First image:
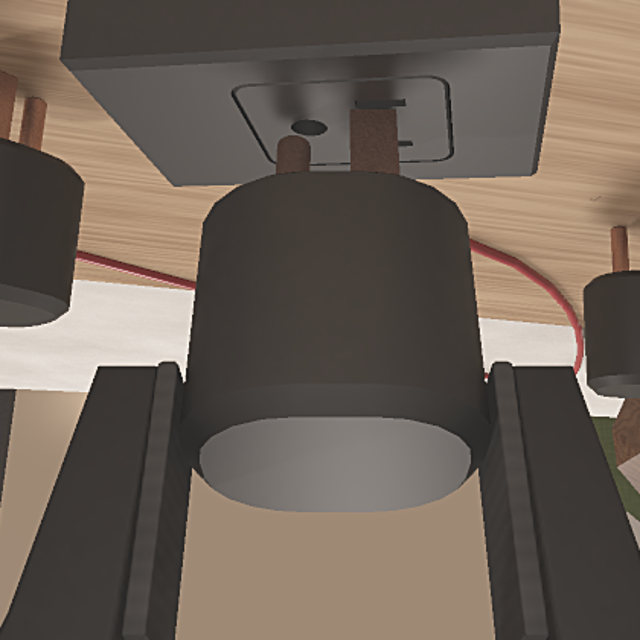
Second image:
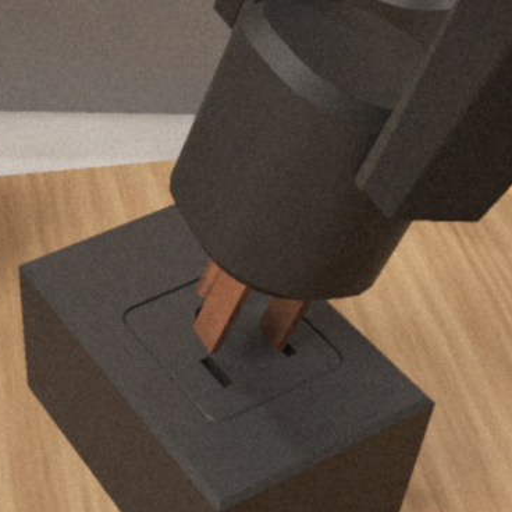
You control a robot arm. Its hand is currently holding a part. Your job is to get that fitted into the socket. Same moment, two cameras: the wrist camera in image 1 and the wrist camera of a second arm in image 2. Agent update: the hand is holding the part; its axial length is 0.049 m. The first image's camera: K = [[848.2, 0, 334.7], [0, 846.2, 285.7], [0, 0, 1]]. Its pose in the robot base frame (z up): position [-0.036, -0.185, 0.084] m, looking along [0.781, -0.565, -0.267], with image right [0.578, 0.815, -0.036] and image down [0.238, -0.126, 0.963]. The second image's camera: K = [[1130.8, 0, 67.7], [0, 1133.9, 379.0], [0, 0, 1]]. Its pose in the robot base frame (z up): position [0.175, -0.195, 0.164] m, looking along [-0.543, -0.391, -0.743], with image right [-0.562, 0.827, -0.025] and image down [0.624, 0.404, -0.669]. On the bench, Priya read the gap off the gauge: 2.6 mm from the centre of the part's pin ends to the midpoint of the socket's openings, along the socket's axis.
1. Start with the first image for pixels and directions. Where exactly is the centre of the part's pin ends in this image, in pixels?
(335, 144)

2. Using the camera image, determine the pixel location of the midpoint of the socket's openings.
(349, 126)

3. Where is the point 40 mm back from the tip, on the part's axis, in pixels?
(335, 394)

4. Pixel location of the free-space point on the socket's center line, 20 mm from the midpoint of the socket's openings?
(345, 259)

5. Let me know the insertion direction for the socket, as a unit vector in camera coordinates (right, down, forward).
[0.04, -0.96, 0.27]

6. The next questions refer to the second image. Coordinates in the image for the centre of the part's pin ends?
(223, 318)

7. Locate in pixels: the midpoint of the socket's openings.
(230, 337)

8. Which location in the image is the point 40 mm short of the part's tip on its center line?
(332, 110)

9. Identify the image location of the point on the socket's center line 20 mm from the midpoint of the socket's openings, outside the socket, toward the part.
(241, 245)

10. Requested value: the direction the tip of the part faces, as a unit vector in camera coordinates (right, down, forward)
[-0.30, 0.70, 0.65]

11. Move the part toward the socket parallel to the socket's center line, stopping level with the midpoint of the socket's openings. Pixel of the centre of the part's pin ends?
(222, 330)

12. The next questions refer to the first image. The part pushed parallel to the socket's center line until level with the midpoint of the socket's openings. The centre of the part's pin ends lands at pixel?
(335, 127)

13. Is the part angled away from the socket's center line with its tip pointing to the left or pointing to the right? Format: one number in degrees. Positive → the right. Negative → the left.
-2

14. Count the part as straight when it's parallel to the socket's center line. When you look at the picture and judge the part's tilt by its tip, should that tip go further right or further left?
The tip should go further right.

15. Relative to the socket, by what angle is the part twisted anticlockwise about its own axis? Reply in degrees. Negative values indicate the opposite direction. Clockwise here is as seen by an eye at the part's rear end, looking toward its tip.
-9

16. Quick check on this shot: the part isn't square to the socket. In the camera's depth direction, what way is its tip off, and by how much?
Away from the camera, 19°

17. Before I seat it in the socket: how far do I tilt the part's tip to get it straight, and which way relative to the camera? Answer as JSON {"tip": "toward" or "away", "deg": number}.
{"tip": "toward", "deg": 19}

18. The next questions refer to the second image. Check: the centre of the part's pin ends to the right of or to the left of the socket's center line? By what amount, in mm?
left, 1 mm

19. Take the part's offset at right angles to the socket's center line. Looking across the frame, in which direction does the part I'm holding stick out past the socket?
To the left.

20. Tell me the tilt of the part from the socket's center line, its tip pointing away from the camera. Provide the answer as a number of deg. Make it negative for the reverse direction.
-8

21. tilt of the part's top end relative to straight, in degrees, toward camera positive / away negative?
-8°
